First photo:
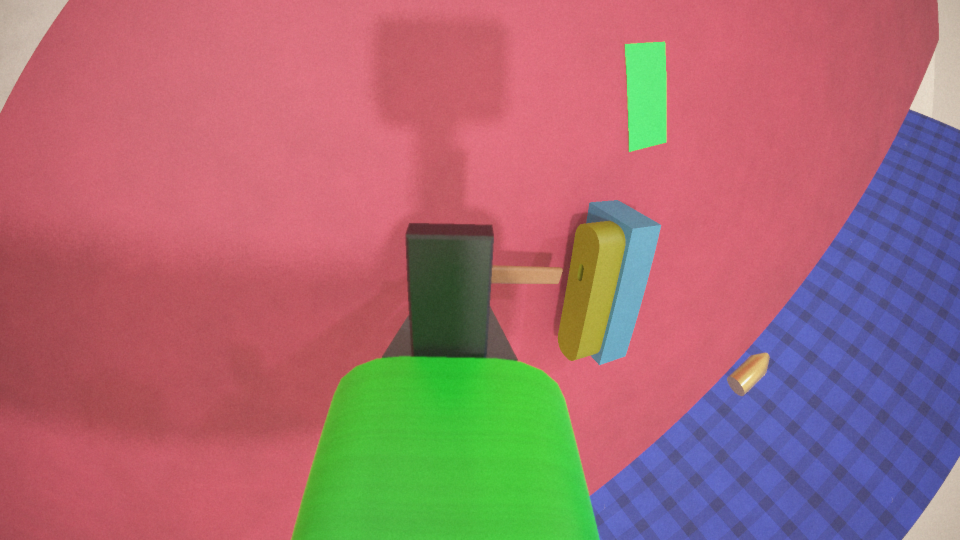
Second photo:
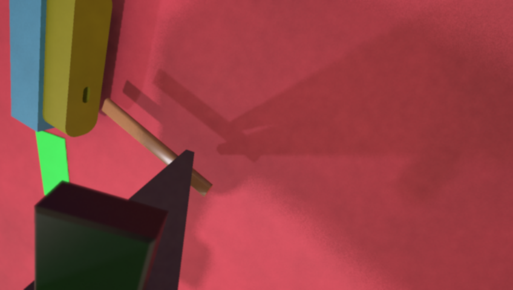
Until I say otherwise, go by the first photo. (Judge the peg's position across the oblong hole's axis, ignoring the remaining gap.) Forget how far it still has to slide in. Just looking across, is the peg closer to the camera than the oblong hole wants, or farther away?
farther away
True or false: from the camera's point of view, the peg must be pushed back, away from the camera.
False
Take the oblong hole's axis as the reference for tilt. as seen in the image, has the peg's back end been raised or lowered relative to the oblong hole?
it's been raised.
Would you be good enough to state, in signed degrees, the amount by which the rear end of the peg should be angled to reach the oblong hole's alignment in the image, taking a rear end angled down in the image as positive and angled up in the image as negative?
+9°
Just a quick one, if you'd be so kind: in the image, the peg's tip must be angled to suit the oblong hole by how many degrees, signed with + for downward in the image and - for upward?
-9°
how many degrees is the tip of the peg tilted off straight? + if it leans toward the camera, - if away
-7°
